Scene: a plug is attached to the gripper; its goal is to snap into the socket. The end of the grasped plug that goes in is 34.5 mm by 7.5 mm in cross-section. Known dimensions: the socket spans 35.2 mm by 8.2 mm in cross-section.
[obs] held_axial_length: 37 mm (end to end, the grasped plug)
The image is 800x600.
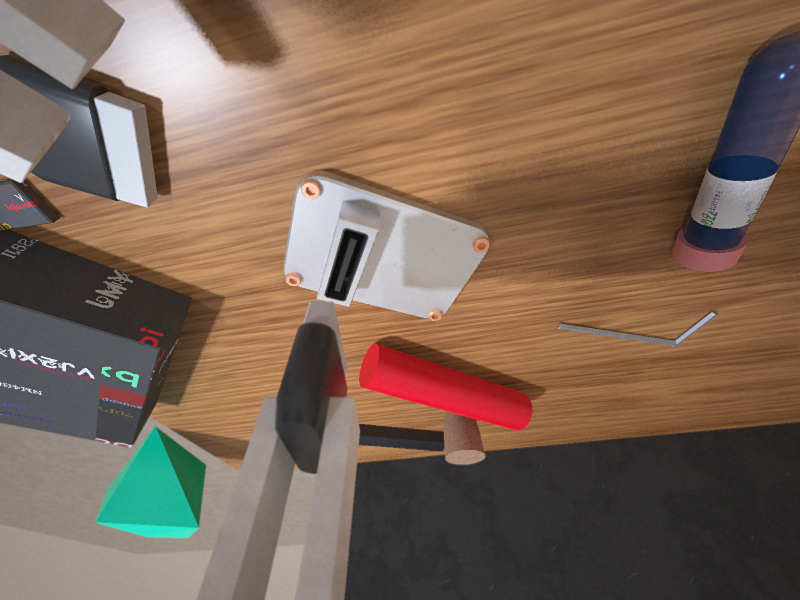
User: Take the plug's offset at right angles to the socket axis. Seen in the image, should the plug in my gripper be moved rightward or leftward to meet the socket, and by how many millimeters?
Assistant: Rightward, 0.7 mm
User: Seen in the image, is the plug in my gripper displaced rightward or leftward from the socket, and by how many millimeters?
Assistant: Leftward, 0.7 mm
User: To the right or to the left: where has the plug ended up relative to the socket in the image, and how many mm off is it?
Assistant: To the left, 0.7 mm
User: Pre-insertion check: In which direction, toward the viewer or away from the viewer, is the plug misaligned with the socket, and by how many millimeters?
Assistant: Away from the viewer, 4.8 mm
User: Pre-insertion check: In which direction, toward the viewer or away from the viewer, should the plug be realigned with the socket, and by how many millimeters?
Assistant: Toward the viewer, 4.8 mm
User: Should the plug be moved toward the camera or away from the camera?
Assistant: toward the camera
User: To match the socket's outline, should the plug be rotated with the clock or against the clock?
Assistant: with
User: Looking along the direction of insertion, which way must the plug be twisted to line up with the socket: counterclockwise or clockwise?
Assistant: clockwise
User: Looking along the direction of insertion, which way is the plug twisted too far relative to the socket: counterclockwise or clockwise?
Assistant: counterclockwise
